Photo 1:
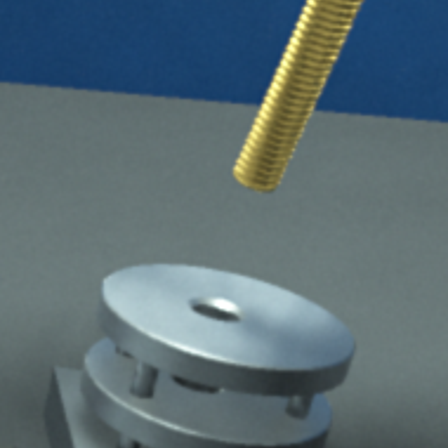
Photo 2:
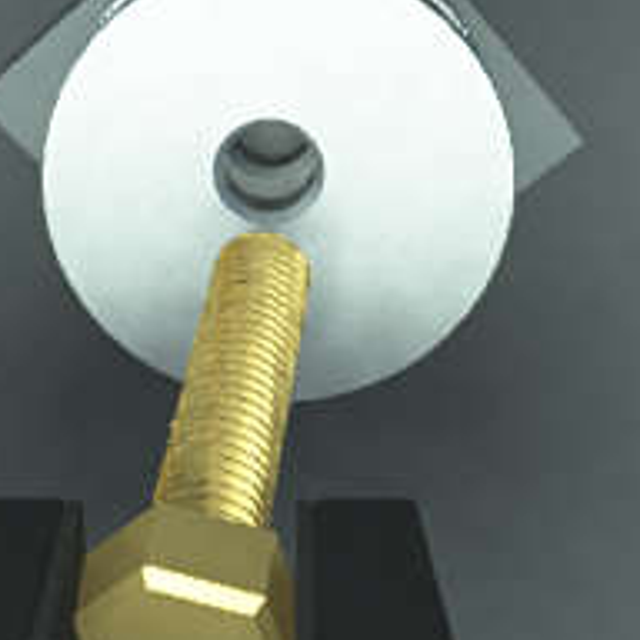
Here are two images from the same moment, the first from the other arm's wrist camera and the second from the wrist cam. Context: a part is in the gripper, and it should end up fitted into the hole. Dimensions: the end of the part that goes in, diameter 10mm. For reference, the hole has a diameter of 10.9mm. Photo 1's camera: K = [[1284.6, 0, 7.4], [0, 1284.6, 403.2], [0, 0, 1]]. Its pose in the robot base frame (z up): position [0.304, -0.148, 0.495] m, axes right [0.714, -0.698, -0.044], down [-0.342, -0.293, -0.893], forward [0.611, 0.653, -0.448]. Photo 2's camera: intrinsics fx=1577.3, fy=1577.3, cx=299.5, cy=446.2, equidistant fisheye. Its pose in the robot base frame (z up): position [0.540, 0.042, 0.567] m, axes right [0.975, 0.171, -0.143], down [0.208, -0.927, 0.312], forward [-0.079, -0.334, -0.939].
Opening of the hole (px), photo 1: (216, 309)
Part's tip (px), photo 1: (254, 181)
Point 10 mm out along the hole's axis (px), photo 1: (228, 267)
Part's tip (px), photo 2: (262, 270)
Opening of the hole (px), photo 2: (268, 172)
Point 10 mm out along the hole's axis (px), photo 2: (267, 199)
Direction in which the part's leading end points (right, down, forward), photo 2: [0.10, -0.64, 0.76]
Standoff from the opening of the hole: 29.6 mm
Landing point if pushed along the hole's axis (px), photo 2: (268, 178)
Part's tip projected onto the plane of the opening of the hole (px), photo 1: (219, 310)
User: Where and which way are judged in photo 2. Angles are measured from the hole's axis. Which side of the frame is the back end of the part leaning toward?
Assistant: Left
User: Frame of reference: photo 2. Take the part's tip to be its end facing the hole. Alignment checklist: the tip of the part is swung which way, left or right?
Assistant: right
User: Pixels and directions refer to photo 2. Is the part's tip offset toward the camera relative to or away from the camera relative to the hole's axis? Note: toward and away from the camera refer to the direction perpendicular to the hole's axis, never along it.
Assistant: Away
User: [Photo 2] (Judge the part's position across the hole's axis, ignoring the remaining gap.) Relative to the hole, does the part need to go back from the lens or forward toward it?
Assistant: Forward toward the lens, 0.7 mm.
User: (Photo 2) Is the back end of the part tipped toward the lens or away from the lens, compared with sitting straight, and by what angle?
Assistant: Away from the lens, 12°
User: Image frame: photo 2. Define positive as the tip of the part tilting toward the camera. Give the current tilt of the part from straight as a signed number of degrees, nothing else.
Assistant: 12
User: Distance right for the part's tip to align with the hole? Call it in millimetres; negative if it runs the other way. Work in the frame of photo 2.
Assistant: 0.0
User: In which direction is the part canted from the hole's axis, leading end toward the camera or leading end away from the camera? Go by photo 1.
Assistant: Away
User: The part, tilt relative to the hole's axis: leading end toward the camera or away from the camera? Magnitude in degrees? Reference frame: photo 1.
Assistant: Away, 10 degrees
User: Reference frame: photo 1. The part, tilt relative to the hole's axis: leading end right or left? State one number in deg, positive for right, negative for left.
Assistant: -9
